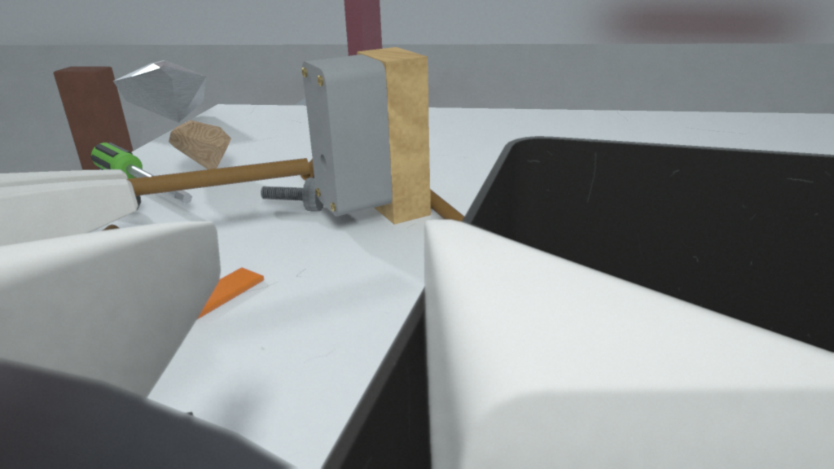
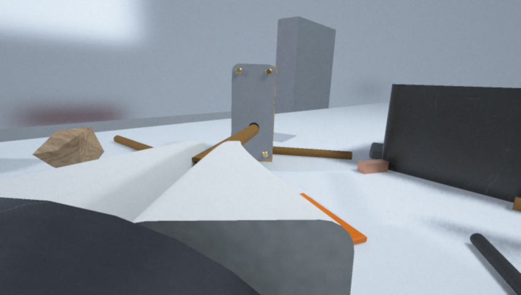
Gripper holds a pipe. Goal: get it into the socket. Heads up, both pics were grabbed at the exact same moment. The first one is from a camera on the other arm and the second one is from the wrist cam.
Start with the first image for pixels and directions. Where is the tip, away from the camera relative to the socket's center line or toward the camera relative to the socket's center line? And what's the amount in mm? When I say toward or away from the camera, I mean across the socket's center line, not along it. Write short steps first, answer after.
Tip at (307, 166), socket at (323, 162)
Gap along the axis ≈ 9.0 mm
Pushed straight in, it lands at (323, 162)
Its miss has a component of 0.3 px toward the camera
Scale that way ≈ 0.57 px/mm
Offset = 0.3 / 0.57 = 0.5 mm
Answer: 0.5 mm toward

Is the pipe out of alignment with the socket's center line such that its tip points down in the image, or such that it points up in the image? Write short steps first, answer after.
Tip at (307, 166)
50 mm back along its center line: (206, 178)
If it were straight, that would be at (208, 185)
The difference has a component of 7.6 px up in the image
At about 2.08 px/mm, that's 7.6 / 2.08 = 3.7 mm
Its rear end leans asin(3.7 / 50) = 4° that way, so its tip points down in the image
Answer: Down
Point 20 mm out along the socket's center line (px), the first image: (286, 169)
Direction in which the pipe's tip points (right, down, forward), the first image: [0.93, -0.16, 0.33]
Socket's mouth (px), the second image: (253, 127)
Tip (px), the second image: (253, 129)
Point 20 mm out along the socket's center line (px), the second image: (251, 132)
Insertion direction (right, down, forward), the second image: [0.06, -0.23, 0.97]
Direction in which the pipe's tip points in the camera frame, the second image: [0.17, -0.19, 0.97]
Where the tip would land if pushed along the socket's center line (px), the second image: (254, 127)
